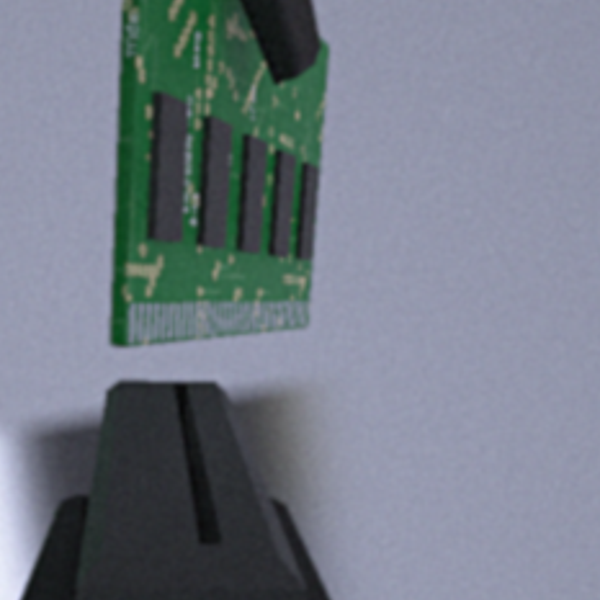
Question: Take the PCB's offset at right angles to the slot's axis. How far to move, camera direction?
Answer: 11.4 mm toward the camera.

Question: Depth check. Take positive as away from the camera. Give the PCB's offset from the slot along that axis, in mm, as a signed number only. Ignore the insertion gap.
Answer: +11.4

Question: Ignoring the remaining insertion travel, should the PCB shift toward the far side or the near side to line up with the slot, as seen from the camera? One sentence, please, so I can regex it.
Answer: It should shift toward the near side.

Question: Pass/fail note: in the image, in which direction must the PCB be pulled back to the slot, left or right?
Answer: Left

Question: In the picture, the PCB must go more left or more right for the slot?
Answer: More left

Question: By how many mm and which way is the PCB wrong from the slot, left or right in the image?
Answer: 4.6 mm right

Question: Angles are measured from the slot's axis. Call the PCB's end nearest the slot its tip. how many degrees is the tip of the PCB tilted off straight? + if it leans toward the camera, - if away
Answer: +5°

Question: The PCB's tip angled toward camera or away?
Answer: toward

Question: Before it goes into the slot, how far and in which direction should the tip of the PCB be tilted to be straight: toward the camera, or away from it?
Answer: 5° away from the camera
